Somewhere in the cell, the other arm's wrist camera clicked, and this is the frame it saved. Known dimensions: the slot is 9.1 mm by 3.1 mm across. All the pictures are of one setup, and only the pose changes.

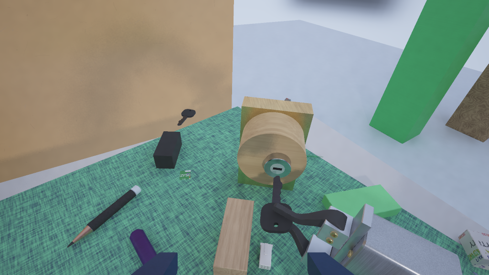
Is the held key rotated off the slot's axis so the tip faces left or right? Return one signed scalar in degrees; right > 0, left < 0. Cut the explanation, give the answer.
1

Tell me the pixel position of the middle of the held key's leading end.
[278, 176]

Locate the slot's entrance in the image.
[277, 168]

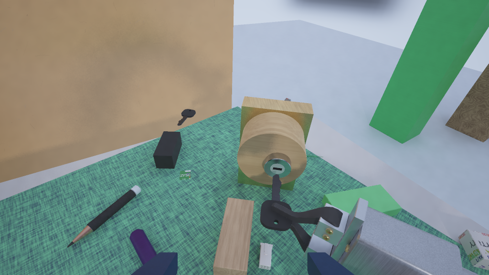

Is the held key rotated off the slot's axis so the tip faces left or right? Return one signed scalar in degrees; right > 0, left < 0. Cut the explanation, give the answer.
0

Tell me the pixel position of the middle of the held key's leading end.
[277, 175]

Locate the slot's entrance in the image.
[277, 168]

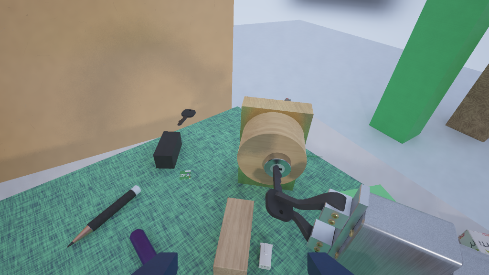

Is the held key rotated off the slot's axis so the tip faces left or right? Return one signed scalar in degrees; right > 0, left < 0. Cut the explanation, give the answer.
-4

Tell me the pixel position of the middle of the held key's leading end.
[276, 166]

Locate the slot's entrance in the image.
[277, 168]
